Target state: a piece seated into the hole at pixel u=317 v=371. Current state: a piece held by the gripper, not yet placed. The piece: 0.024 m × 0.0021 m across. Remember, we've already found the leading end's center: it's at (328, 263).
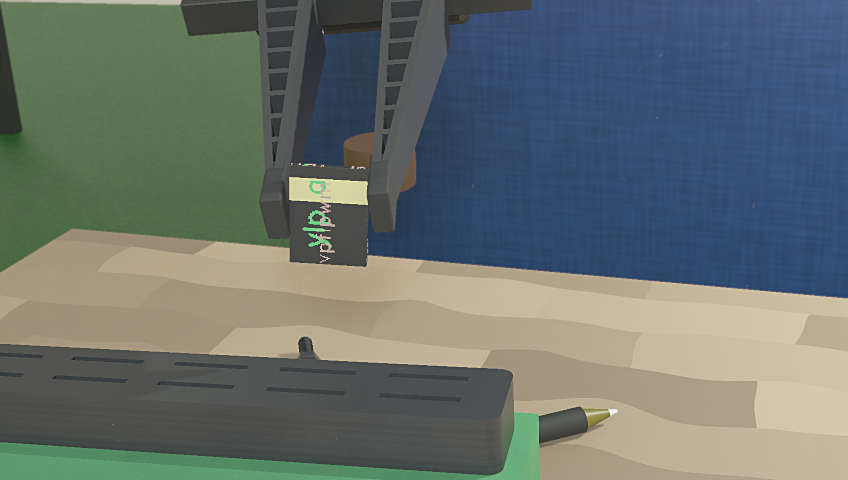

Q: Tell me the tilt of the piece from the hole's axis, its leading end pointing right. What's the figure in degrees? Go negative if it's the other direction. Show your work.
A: Leading end at (328, 263)
30 mm back along its center line: (329, 172)
If it were straight, that would be at (320, 172)
The difference has a component of 8.8 px right
At about 3.32 px/mm, that's 8.8 / 3.32 = 2.7 mm
Its upper end leans asin(2.7 / 30) = 5° that way, so its leading end points left
Answer: -5
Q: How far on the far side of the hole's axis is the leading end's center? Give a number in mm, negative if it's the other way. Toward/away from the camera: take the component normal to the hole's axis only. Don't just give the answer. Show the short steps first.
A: Leading end at (328, 263), hole at (317, 371)
Gap along the axis ≈ 28.5 mm
Pushed straight in, it lands at (335, 345)
Its miss has a component of 23.4 px to the far side
Scale that way ≈ 1.43 px/mm
Offset = 23.4 / 1.43 = 16.4 mm
Answer: +16.4
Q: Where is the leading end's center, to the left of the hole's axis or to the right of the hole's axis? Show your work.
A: Leading end at (328, 263), hole at (317, 371)
Gap along the axis ≈ 28.5 mm
Pushed straight in, it lands at (335, 345)
Its miss has a component of 20.1 px right
Scale that way ≈ 3.21 px/mm
Offset = 20.1 / 3.21 = 6.3 mm
Answer: Right
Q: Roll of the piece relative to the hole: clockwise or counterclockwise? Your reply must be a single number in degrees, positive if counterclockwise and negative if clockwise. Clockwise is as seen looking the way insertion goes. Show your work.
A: Across its leading end, its midline runs from (290, 261) to (366, 265)
Matched to the hole, that would run from (291, 259) to (365, 267)
So it's rolled about 8° counterclockwise
Answer: +8
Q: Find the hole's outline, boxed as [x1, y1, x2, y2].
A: [278, 367, 357, 374]
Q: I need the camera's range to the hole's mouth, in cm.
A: 39.3 cm
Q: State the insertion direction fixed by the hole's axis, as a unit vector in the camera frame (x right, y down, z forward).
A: [0.05, 0.93, 0.37]
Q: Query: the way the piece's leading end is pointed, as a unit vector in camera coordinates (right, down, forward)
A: [-0.04, 0.93, 0.38]
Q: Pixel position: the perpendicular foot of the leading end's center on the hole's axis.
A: (309, 286)
